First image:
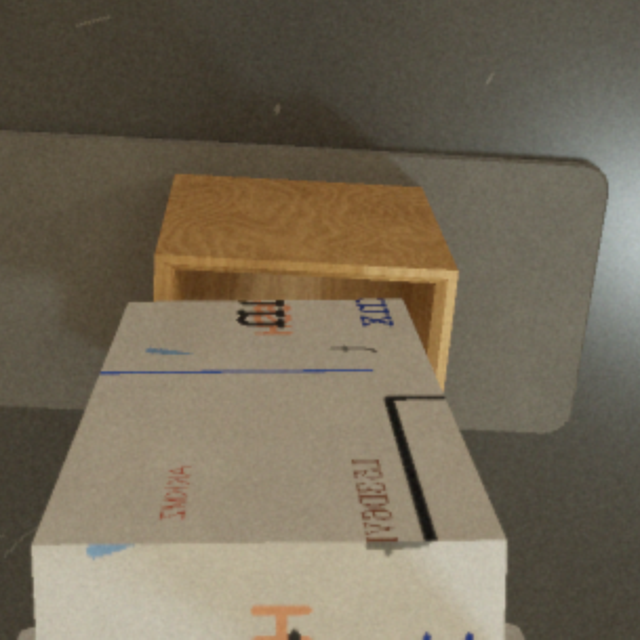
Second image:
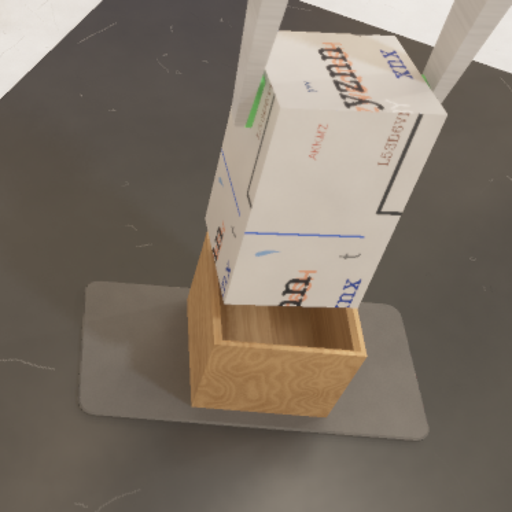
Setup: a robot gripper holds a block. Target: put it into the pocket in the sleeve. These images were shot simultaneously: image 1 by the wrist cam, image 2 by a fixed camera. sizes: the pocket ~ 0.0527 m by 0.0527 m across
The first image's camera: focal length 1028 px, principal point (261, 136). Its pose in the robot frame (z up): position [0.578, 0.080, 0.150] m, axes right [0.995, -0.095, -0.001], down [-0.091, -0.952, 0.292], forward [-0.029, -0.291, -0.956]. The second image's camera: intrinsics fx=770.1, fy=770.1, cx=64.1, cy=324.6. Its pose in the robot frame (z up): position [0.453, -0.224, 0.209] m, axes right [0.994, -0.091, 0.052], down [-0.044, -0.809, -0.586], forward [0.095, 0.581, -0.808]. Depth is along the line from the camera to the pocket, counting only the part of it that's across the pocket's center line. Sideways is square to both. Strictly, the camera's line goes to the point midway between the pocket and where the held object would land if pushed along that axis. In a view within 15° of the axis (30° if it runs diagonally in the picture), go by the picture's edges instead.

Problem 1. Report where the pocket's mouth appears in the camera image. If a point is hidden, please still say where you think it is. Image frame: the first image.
(296, 396)
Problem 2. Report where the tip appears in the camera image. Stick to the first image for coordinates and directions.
(266, 429)
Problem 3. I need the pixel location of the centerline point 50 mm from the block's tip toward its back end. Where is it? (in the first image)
(268, 582)
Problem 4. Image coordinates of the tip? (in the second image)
(277, 260)
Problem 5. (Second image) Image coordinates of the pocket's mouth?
(282, 290)
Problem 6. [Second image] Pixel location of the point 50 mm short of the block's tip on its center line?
(313, 155)
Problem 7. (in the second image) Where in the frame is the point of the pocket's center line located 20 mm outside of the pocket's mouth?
(296, 259)
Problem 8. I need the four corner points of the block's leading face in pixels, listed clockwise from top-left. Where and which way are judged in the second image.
(205, 218), (324, 222), (357, 308), (224, 304)
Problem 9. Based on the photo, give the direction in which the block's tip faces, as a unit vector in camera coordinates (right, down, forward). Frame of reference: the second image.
[-0.05, 0.69, 0.72]
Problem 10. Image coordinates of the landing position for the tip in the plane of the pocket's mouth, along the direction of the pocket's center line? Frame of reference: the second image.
(267, 285)
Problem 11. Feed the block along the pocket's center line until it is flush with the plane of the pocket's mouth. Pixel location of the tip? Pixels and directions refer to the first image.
(266, 385)
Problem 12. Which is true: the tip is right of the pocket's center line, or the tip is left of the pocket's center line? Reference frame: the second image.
left
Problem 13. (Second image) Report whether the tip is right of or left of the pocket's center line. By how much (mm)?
left, 6.7 mm
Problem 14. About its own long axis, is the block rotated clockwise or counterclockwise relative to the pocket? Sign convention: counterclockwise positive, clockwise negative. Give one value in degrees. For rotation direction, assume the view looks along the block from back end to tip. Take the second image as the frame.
3.9
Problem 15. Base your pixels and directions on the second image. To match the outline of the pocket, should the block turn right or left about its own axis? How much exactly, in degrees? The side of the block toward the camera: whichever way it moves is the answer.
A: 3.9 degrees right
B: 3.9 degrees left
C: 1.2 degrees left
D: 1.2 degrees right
B
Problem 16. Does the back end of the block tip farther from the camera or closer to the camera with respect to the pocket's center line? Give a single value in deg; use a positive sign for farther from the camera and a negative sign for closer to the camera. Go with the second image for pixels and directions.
7.0
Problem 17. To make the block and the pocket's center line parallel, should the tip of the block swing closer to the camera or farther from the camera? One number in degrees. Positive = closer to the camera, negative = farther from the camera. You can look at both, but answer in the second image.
-7.0
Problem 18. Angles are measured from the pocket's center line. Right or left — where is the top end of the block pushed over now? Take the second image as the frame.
It is pushed over to the left.
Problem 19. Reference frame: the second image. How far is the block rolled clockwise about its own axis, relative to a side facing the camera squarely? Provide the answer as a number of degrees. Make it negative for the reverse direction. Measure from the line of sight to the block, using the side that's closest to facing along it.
-23.3
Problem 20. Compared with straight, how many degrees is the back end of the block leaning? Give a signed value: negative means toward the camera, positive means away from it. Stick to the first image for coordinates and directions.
-7.8°
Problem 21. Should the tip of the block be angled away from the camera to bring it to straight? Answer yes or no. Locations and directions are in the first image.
no
